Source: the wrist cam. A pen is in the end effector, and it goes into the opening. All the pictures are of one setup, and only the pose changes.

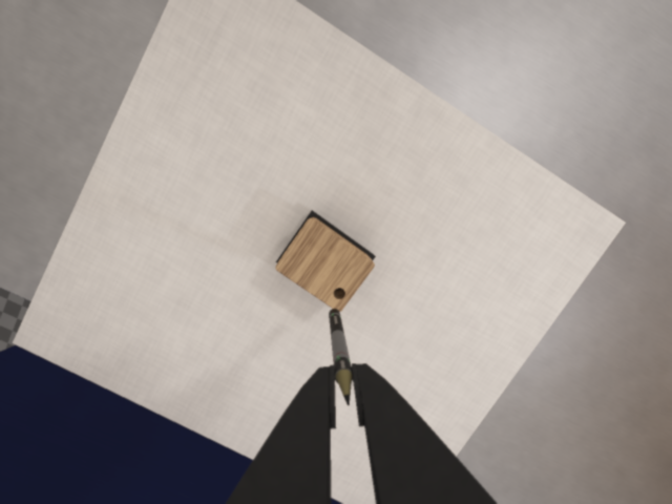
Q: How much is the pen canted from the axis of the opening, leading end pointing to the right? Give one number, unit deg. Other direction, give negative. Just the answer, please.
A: -2
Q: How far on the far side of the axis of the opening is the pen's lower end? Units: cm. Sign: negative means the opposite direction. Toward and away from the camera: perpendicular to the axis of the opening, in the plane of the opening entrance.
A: 0.67
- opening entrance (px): [339, 293]
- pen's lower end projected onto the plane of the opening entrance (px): [333, 301]
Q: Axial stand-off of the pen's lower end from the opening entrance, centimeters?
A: Unclear from this far: roughly 2.00 to 4.60 cm. A closer look would settle it.

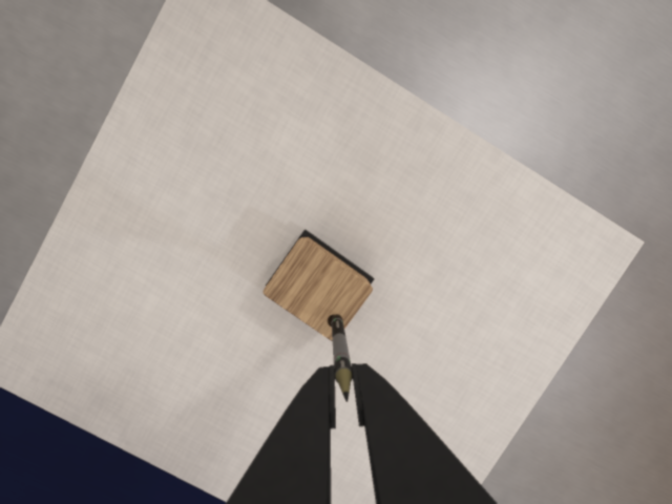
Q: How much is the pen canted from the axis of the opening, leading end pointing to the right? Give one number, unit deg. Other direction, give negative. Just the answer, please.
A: -1
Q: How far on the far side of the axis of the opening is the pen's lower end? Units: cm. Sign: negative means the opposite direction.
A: -0.15
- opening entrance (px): [333, 320]
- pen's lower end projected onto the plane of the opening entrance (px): [336, 318]
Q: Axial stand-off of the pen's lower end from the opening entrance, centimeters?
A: Unclear from this far: roughly 0.00 to 1.70 cm. A closer look would settle it.

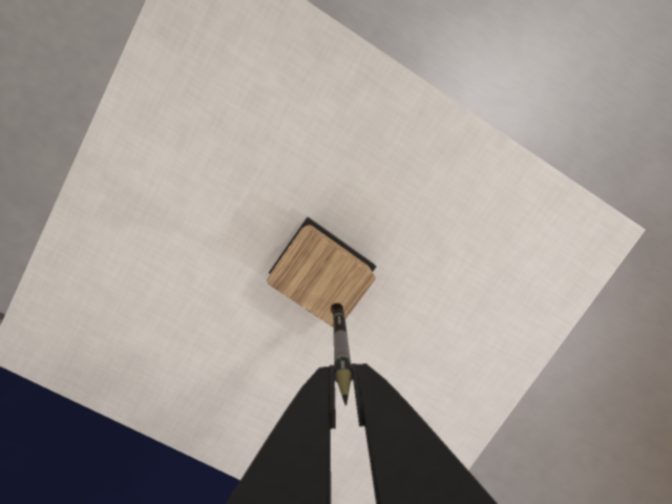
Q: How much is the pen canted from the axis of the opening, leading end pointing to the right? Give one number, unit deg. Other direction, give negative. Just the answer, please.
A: 0
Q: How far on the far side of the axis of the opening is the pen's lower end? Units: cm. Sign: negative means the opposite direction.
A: 0.16
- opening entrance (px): [336, 309]
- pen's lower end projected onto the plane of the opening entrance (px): [338, 310]
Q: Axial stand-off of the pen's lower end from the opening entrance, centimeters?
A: Unclear from this far: roughly 0.00 to 2.20 cm. A closer look would settle it.

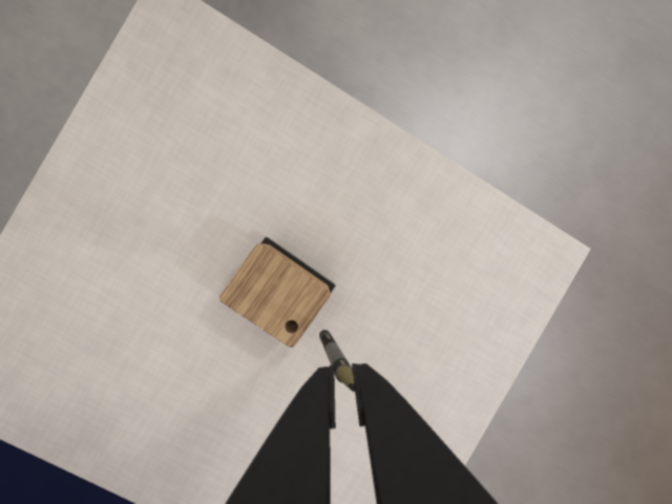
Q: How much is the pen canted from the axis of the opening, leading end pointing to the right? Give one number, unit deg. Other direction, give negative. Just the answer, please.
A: -4
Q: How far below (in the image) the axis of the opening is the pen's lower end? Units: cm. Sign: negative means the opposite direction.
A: 0.59
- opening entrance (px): [291, 326]
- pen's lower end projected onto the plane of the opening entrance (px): [324, 333]
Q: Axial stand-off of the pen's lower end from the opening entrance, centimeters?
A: Unclear when looking along the axis: roughly 0.00 to 1.90 cm. A look from the side would help.

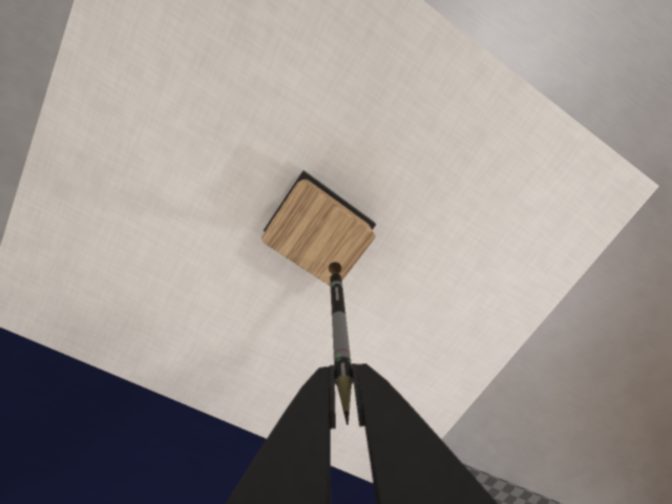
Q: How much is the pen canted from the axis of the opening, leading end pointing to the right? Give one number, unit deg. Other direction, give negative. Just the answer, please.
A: 0
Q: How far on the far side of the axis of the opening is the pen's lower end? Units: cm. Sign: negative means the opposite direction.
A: 0.35
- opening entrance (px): [334, 268]
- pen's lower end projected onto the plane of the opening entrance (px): [335, 272]
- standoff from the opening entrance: 1.06 cm

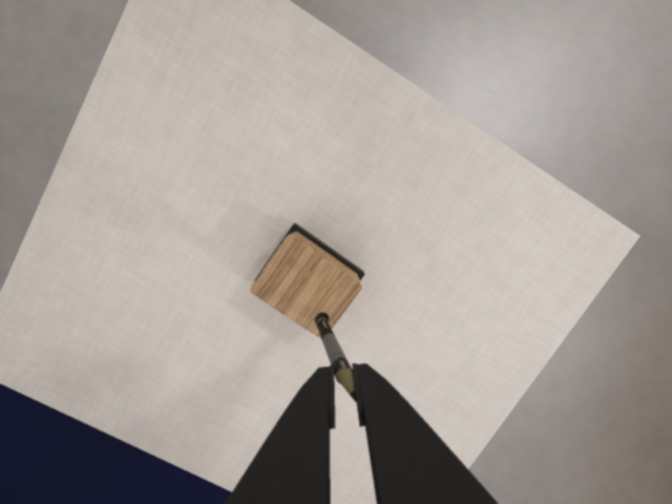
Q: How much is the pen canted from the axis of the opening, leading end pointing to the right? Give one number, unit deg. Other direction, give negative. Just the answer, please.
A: -9
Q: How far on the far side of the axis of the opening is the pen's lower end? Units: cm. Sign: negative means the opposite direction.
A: 0.02
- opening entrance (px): [322, 318]
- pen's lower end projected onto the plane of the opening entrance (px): [320, 318]
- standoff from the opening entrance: 0.13 cm
